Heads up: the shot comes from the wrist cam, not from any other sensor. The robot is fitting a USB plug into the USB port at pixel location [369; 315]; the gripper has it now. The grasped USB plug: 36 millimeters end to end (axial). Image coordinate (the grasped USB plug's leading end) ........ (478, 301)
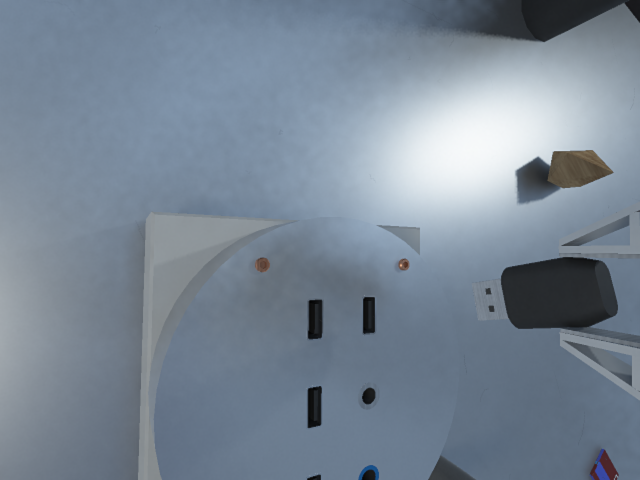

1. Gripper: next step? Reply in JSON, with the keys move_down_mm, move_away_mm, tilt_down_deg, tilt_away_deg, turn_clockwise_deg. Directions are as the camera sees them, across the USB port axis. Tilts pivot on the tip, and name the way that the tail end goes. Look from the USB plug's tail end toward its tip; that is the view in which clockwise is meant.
{"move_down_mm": 10.8, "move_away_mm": -23.4, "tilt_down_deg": 11, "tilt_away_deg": 0, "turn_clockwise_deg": 1}
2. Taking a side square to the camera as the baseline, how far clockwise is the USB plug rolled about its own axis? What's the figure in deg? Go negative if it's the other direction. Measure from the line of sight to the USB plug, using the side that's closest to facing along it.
0
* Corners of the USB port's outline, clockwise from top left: (363, 297), (375, 296), (375, 332), (363, 333)
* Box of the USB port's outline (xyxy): [363, 296, 375, 333]
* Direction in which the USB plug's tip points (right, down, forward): [-0.50, 0.22, 0.84]
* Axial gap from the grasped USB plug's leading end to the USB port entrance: 25.3 mm
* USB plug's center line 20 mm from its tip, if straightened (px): (539, 308)
